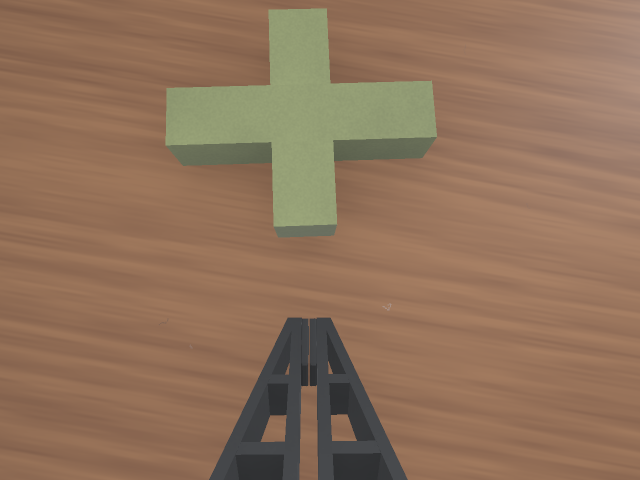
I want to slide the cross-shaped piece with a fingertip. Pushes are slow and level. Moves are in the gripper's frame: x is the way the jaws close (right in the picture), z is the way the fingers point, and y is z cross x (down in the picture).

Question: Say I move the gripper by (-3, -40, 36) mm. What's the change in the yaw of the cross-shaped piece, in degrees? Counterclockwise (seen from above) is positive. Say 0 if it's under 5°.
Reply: 0
